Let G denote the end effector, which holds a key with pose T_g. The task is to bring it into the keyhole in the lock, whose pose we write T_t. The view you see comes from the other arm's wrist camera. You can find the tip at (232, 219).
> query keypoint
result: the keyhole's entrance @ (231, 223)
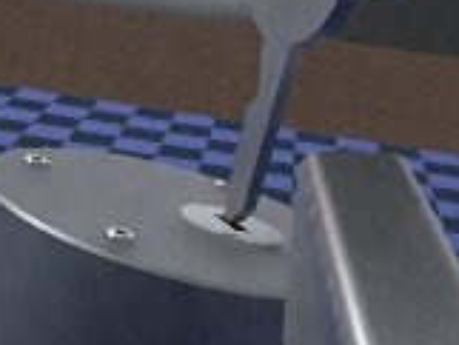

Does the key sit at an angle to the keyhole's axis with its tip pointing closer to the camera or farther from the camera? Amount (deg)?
0°
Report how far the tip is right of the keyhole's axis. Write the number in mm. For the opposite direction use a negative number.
0
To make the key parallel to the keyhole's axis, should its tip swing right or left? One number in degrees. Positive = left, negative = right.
0
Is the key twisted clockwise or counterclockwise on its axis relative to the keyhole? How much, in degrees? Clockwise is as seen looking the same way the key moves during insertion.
Can't tell exactly from this view: probably between 22° clockwise and 9° counterclockwise. I'd look again from closer, or from another side.
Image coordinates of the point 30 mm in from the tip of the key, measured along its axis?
(281, 52)
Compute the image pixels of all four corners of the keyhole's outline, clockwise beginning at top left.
(213, 214), (227, 216), (250, 232), (236, 231)
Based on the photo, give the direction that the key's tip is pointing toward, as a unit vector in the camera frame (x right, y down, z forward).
[-0.25, 0.95, 0.21]
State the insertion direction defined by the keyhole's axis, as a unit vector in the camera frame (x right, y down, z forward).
[-0.25, 0.94, 0.21]
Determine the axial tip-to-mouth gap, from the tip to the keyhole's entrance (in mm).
1 mm
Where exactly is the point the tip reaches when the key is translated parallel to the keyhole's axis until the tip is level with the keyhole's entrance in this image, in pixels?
(230, 226)
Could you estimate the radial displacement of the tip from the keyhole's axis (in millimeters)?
3 mm
